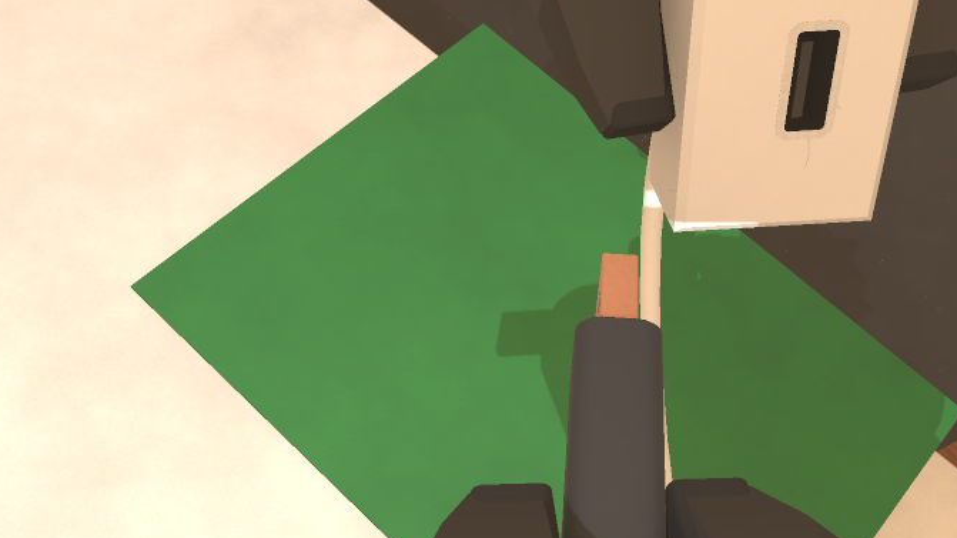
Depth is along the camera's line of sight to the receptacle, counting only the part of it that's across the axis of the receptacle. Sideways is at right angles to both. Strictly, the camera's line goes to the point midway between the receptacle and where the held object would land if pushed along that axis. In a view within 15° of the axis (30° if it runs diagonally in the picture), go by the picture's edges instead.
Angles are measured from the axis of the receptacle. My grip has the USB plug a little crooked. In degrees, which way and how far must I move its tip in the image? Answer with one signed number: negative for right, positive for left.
16°
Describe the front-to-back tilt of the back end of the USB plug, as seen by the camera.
Leaning away from the camera
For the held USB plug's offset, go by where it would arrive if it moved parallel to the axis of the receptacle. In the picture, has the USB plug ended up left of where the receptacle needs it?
Yes
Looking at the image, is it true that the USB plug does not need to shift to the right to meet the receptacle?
No
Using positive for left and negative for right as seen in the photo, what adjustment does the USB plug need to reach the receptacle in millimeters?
-33.0 mm
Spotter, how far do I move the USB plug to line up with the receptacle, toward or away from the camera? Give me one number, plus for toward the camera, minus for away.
+7.3 mm
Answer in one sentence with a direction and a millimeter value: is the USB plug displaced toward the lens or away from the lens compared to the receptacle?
It is displaced 7.3 mm away from the lens.
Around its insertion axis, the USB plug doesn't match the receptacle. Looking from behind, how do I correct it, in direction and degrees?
Counter-clockwise by 2°
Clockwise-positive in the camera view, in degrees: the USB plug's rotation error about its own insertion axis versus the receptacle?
2°
